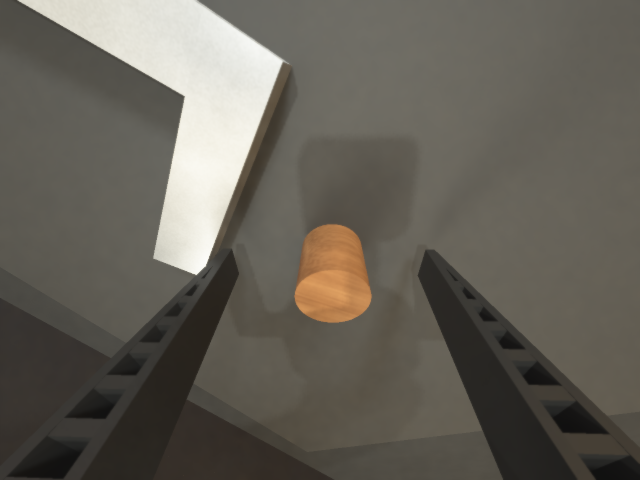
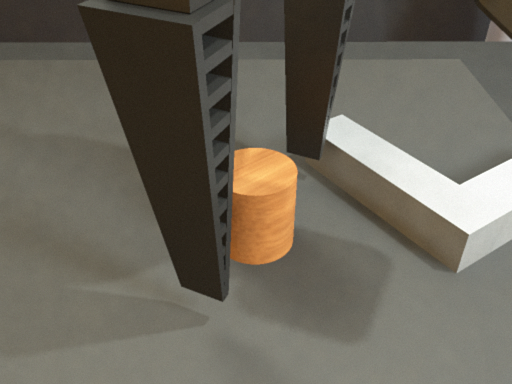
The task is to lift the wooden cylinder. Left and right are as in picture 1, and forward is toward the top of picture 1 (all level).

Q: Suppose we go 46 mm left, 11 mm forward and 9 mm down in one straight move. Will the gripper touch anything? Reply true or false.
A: true
